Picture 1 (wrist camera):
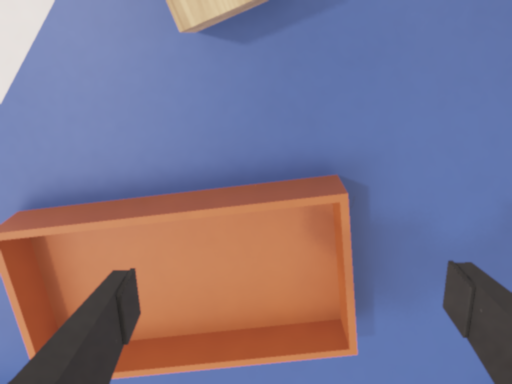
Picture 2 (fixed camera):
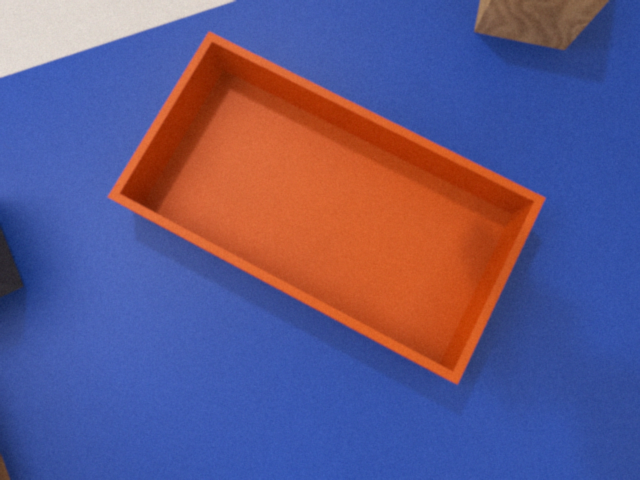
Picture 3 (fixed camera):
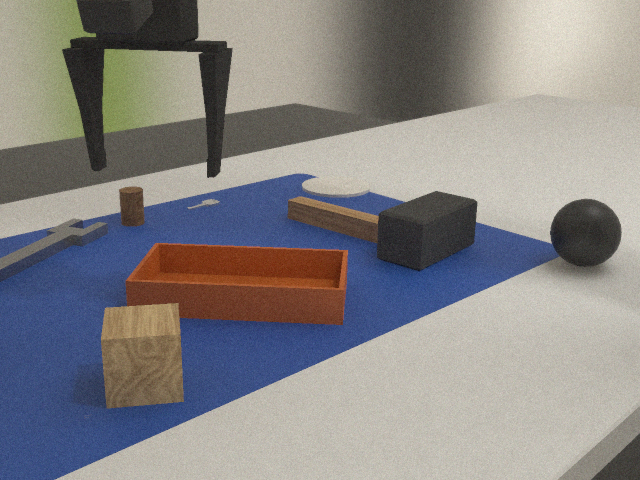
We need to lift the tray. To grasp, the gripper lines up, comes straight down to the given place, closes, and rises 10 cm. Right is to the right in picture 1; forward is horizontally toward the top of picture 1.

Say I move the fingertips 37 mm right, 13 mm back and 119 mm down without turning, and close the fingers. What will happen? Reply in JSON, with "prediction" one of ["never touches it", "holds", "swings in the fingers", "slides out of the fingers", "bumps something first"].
{"prediction": "bumps something first"}

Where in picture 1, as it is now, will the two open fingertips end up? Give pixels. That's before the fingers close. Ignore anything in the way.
[264, 193] and [425, 189]

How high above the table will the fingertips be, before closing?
8 mm
